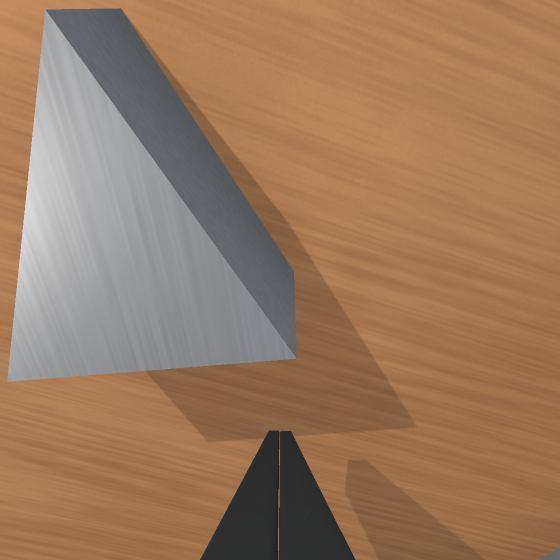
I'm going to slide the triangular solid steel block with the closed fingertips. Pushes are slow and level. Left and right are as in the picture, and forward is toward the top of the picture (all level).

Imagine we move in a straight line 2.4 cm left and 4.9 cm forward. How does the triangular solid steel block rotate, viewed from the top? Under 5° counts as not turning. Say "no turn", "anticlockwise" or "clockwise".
no turn
